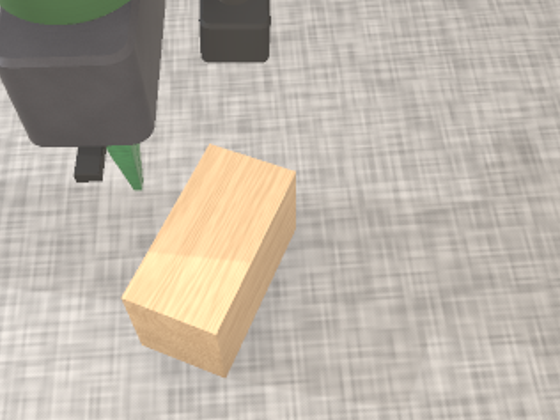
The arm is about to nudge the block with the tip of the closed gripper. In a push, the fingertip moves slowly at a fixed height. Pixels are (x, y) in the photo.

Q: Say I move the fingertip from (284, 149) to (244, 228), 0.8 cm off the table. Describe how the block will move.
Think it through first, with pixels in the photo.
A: In the photo, it goes mostly down.
The center of mass is at (217, 259). Projected to the push's height, it's at (220, 278).
The push's line passes through the center of mass.
Pushing down, through the center of mass, slides it with almost no turn.
Answer: It slides along with almost no turn.
